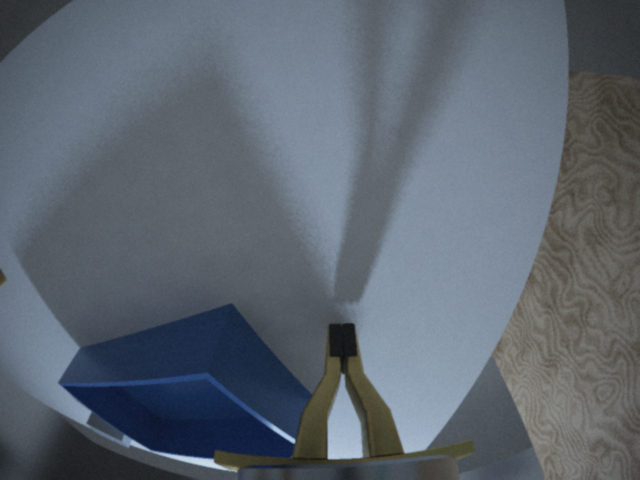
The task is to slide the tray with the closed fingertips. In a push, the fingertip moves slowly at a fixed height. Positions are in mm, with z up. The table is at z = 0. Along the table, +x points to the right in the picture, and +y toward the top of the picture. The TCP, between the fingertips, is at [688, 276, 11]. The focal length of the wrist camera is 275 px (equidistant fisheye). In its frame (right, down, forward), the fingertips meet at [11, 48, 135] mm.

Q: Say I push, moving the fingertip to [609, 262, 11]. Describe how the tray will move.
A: It slides, and turns counterclockwise by about 10° (seen from above).

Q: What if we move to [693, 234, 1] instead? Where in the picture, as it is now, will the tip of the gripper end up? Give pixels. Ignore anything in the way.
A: [344, 364]
